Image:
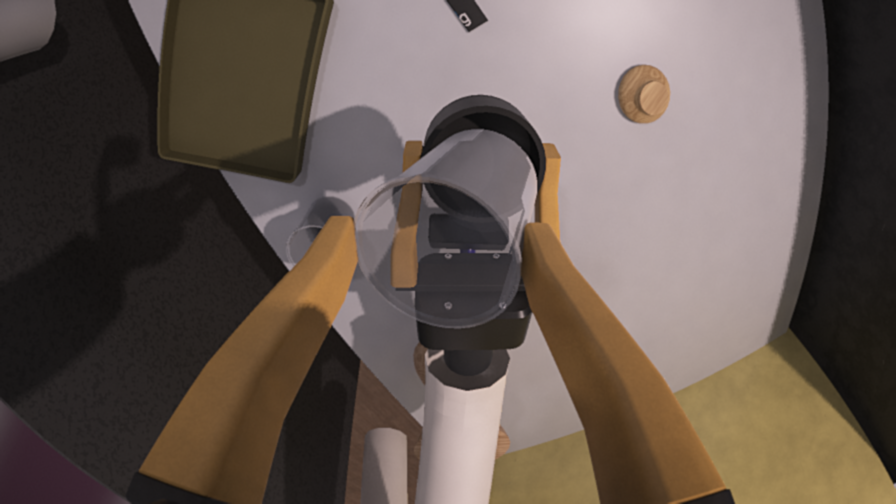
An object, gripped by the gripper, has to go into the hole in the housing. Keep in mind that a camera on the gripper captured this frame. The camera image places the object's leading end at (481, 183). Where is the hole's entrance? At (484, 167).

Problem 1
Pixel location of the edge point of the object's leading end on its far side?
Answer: (490, 232)

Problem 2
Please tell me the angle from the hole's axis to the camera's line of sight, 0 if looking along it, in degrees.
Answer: 22 deg

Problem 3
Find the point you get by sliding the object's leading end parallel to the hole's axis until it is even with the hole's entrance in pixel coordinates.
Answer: (478, 167)

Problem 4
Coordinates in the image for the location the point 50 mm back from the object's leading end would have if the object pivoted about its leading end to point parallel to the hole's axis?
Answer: (493, 246)

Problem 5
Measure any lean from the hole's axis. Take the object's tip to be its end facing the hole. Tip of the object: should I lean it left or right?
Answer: Left.

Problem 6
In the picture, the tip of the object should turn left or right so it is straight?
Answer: left
